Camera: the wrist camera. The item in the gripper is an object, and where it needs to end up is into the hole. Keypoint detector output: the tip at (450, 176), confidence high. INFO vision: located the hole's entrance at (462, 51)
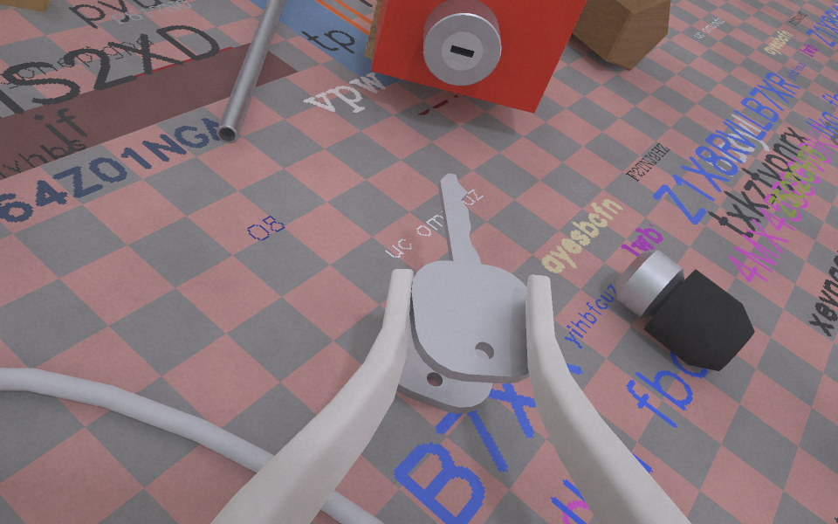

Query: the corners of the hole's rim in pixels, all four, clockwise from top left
(452, 45), (474, 51), (472, 57), (449, 51)
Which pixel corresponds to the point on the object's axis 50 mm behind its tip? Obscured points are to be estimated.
(481, 351)
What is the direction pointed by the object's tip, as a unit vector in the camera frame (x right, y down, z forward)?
[-0.10, -0.78, 0.62]
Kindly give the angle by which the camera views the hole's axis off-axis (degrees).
27.9°
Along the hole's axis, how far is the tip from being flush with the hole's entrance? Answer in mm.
60 mm
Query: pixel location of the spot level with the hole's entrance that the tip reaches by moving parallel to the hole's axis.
(447, 56)
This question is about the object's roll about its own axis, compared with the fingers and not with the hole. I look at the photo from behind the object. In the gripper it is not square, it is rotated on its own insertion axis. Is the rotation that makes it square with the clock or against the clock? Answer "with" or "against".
against
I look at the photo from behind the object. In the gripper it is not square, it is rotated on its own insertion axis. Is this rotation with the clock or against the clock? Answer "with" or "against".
with
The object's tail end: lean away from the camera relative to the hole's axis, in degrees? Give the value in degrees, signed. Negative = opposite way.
7.0
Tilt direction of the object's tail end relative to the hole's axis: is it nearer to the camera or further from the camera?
further
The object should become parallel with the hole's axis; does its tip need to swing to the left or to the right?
right
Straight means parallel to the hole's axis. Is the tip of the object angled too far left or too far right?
Too far left
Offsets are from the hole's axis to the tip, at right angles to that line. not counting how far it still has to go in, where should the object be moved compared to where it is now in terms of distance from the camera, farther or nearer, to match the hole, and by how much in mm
nearer, 1 mm
